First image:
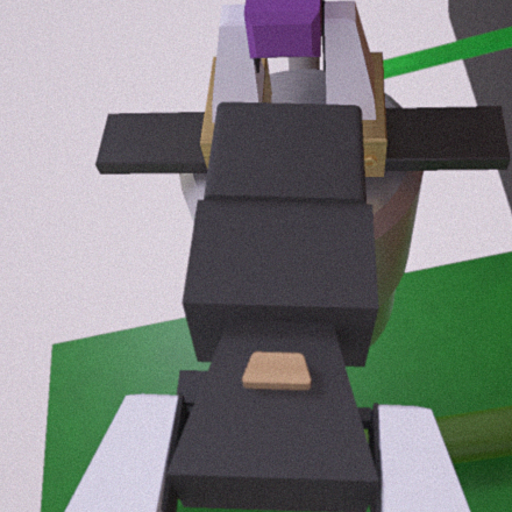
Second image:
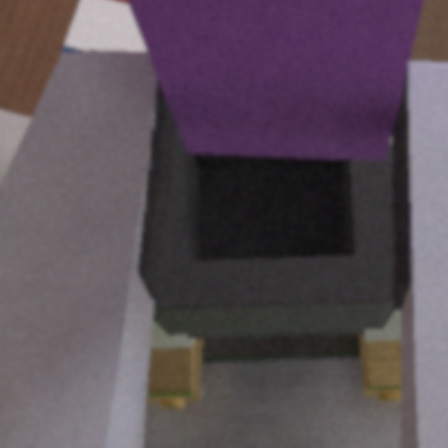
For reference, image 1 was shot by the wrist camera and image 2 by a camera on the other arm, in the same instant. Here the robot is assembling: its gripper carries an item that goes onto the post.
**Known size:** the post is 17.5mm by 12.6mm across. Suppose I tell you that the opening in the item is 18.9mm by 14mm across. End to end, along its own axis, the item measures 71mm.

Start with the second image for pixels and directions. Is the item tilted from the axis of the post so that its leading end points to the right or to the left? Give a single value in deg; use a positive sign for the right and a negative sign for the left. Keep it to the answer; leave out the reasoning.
+1
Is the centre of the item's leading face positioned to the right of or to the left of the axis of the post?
Left
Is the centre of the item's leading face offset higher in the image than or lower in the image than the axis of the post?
Lower
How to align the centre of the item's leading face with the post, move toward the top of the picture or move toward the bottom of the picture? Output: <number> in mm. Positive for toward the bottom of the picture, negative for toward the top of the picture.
-3.0
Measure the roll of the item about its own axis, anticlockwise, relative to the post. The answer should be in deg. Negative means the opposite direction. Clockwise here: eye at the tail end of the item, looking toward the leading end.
-4
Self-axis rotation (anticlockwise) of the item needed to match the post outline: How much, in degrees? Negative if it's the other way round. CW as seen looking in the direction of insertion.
+4
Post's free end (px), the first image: (283,40)
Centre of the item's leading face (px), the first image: (289,146)
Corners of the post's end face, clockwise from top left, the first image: (252,25), (310,23), (312,55), (256,56)
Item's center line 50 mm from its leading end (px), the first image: (279,363)
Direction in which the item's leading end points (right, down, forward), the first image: [0.03, -0.82, 0.58]
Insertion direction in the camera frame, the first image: [0.05, -0.82, 0.58]
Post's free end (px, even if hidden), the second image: (290,91)
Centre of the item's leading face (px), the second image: (269,193)
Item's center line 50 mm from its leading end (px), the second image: (274,258)
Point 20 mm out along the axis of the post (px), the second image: (293,142)
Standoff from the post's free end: 31.6 mm
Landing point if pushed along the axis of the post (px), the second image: (257,125)
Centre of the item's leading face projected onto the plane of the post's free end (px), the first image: (295,51)
